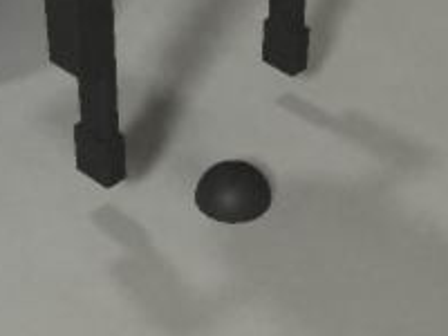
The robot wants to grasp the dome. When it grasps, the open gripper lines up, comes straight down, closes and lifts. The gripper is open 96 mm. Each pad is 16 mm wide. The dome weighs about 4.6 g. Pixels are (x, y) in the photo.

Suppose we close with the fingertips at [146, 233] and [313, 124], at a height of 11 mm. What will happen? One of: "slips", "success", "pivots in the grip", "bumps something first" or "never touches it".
slips
